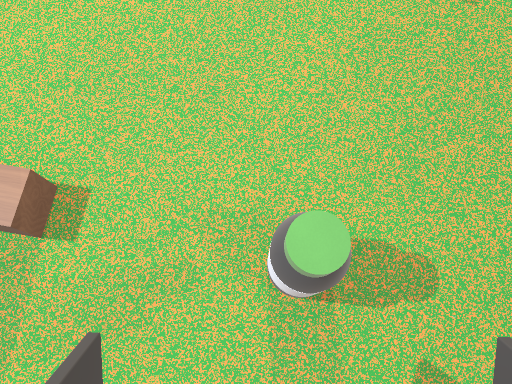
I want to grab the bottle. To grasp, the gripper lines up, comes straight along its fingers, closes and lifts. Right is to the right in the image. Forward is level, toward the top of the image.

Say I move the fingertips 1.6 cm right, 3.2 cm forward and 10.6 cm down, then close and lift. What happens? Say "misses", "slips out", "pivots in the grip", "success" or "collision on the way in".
success

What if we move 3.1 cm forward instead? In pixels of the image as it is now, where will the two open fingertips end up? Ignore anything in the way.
(115, 237) and (473, 241)
